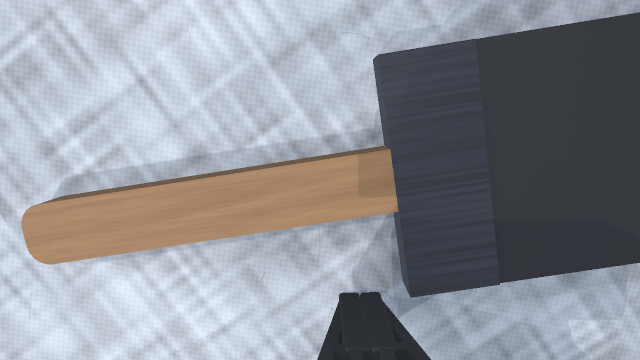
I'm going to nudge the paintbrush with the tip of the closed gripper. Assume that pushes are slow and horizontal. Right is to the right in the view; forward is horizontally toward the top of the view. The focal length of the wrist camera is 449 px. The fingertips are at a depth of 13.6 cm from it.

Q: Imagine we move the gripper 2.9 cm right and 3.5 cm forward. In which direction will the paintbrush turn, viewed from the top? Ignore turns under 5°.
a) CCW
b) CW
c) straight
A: a
